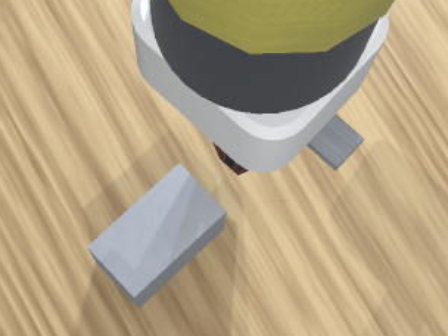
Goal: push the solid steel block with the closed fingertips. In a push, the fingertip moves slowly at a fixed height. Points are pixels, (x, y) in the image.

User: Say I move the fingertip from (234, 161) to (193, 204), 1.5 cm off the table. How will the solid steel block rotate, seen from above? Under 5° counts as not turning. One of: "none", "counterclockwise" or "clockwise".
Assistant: none
